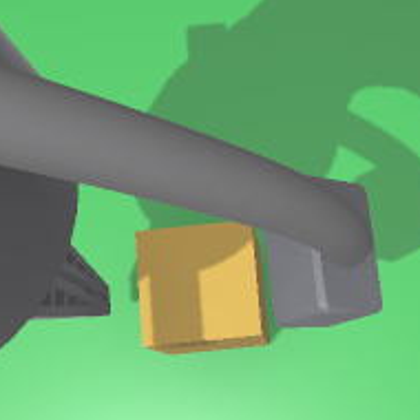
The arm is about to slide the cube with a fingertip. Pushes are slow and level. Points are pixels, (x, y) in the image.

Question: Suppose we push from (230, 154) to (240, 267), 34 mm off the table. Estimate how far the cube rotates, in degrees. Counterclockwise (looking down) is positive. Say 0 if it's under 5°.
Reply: -27
